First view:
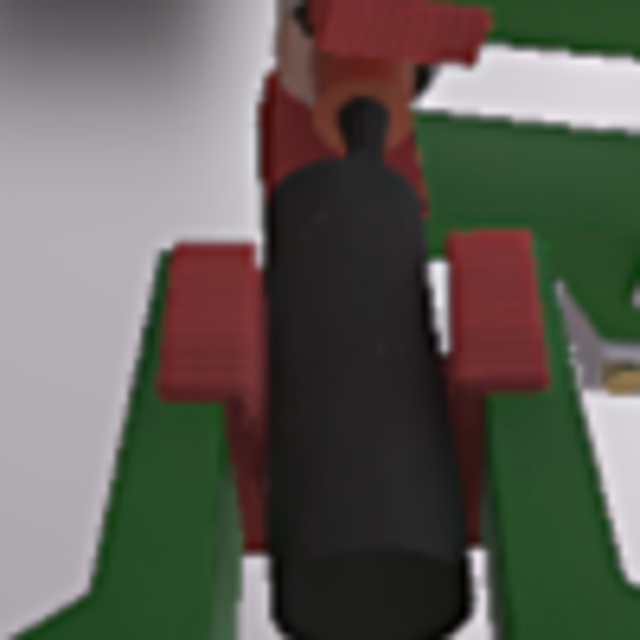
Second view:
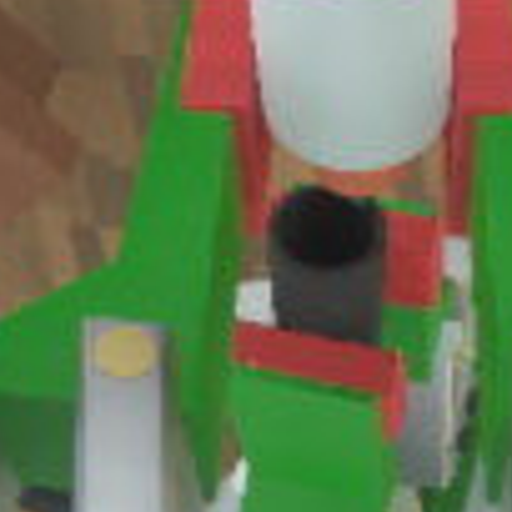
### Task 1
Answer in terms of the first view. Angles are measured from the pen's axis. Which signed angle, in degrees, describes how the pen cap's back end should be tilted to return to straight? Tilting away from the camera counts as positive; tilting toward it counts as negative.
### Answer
+2°
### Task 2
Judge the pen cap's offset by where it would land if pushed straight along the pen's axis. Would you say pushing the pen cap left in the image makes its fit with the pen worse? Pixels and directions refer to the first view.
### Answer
Yes
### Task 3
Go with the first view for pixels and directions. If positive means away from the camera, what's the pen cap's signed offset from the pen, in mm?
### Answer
-5 mm
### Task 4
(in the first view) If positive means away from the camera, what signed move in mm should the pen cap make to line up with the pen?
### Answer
+5 mm
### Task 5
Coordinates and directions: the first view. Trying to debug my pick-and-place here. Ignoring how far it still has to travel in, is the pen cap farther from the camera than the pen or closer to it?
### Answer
Closer
